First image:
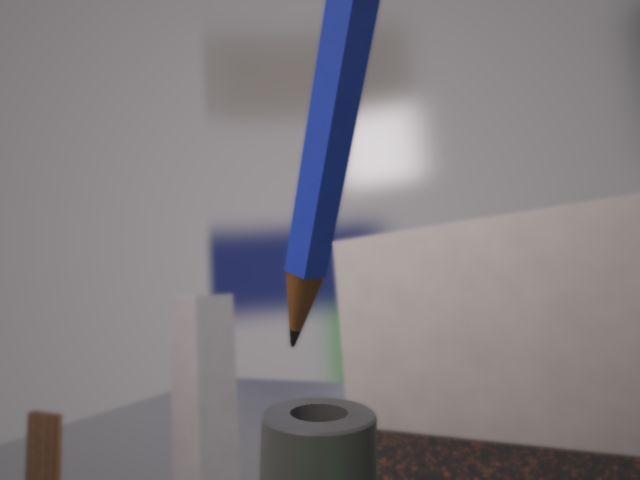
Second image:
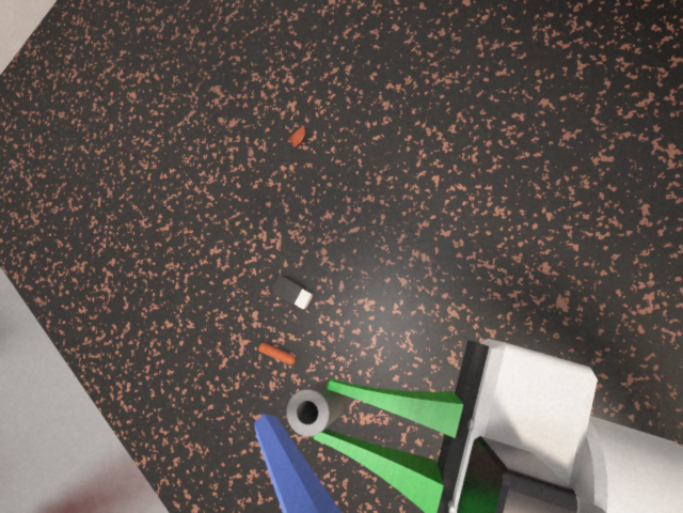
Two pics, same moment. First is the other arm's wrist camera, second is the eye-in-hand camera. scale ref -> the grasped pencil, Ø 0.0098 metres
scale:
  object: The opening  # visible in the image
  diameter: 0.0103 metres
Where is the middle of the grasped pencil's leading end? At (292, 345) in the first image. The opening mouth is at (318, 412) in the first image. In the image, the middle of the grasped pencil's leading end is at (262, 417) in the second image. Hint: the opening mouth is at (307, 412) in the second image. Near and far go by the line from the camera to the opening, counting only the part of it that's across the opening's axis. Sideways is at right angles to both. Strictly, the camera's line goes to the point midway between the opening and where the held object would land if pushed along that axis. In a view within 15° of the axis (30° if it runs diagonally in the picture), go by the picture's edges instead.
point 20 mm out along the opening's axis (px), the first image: (319, 297)
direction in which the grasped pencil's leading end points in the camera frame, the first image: [-0.17, 0.93, 0.33]
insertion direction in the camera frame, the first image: [0.00, 0.99, -0.15]
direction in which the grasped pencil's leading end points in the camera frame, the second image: [-0.28, 0.20, 0.94]
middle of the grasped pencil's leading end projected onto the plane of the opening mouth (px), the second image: (270, 413)
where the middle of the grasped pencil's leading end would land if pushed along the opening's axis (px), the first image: (291, 388)

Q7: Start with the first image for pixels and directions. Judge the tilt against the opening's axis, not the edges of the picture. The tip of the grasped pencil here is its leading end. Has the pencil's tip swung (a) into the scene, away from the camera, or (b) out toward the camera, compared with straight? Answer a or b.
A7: a

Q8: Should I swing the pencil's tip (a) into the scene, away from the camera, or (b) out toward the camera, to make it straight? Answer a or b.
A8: b

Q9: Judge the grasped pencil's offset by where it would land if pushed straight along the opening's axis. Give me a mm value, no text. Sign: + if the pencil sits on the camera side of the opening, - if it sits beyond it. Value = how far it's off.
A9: -16.8
